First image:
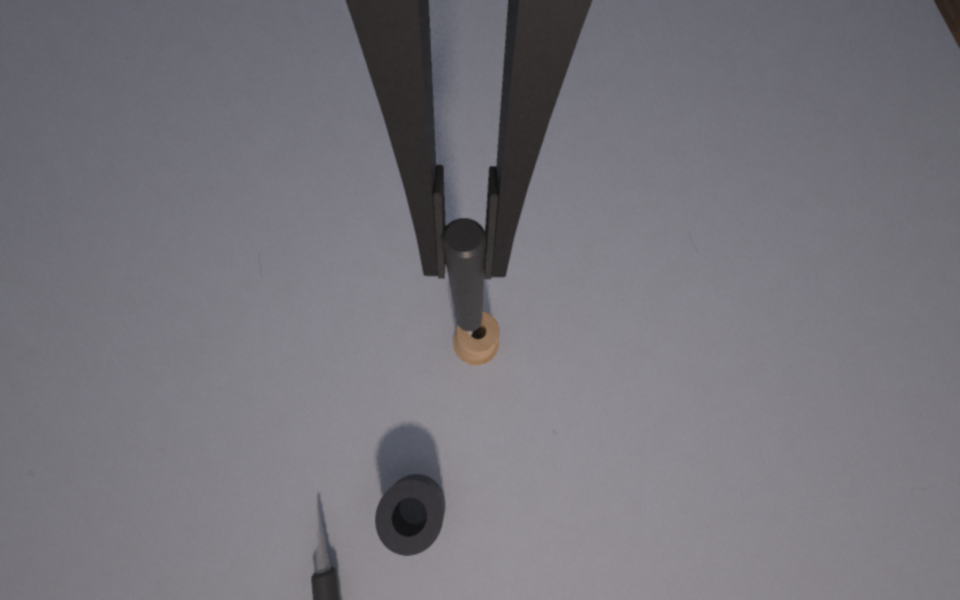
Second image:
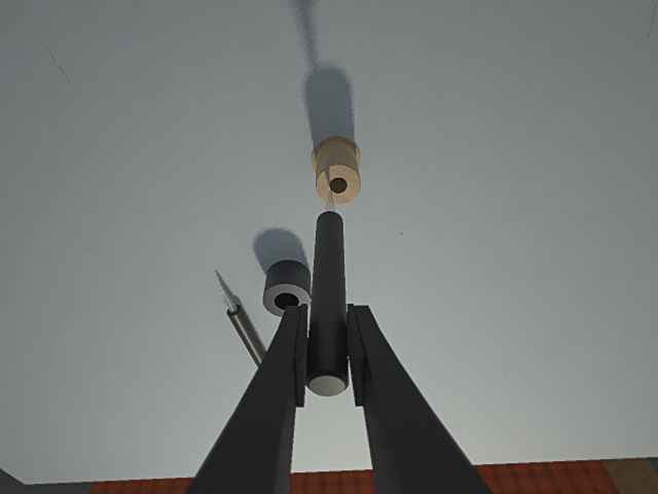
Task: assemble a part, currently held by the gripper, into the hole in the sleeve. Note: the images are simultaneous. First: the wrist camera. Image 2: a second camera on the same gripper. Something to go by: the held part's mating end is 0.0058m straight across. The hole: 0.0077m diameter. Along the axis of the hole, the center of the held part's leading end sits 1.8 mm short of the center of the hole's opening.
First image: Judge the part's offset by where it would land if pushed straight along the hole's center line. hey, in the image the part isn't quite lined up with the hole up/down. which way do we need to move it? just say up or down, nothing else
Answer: up
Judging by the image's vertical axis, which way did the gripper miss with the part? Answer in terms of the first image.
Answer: Down
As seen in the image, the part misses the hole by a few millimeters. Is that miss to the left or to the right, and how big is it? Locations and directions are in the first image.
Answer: To the left, 4 mm
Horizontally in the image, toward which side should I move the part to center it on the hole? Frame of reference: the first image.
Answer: The right.
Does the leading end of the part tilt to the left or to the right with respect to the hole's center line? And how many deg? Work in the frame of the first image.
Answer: 1.9 degrees right
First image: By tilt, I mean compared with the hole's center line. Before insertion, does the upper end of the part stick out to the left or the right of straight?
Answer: left
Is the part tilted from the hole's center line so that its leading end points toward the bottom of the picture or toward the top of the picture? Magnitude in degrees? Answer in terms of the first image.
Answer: 1.2 degrees down
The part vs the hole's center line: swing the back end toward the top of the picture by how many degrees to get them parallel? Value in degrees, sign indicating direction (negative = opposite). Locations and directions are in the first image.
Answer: -1.2
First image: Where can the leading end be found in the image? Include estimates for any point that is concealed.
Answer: (470, 334)
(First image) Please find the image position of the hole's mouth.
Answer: (478, 331)
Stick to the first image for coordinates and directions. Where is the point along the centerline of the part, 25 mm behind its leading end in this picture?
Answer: (469, 319)
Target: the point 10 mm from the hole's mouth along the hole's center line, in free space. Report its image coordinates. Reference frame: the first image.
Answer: (478, 326)
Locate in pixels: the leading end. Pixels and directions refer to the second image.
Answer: (330, 191)
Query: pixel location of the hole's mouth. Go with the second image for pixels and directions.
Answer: (338, 185)
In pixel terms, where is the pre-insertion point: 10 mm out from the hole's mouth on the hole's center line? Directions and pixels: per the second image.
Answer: (339, 197)
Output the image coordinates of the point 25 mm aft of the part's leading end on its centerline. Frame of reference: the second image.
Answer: (329, 222)
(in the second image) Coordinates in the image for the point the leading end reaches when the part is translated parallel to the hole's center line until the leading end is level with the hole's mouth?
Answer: (330, 189)
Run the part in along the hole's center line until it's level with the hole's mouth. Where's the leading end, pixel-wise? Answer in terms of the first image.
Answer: (470, 335)
